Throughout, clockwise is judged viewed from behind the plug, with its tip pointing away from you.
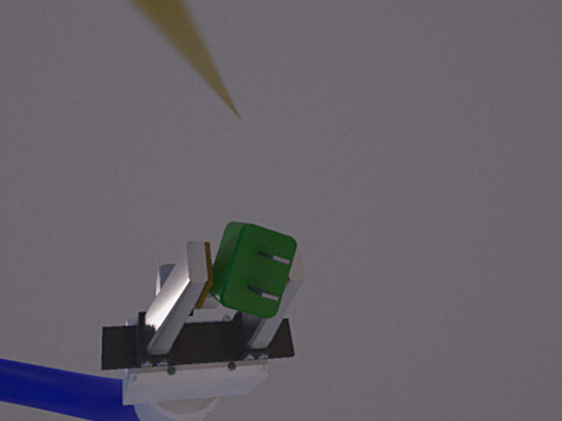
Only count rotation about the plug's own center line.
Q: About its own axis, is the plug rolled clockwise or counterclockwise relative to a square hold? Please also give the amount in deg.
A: 16.8 degrees counterclockwise
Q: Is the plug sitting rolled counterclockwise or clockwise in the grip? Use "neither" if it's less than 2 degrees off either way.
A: Counterclockwise
